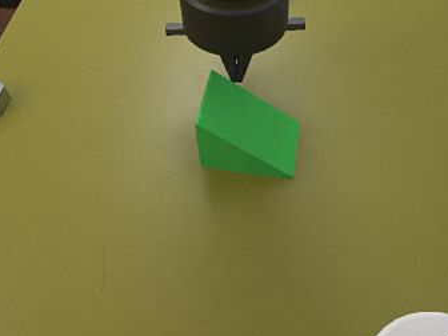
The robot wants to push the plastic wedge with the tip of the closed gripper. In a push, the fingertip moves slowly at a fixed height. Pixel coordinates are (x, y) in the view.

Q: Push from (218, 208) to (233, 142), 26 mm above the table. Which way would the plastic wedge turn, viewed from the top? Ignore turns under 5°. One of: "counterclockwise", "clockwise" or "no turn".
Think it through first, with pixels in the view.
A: In the view, it goes mostly up.
The center of mass is at (238, 129). Projected to the push's height, it's at (237, 122).
The push's line passes through the center of mass.
Pushing up, through the center of mass, slides it with almost no turn.
Answer: no turn
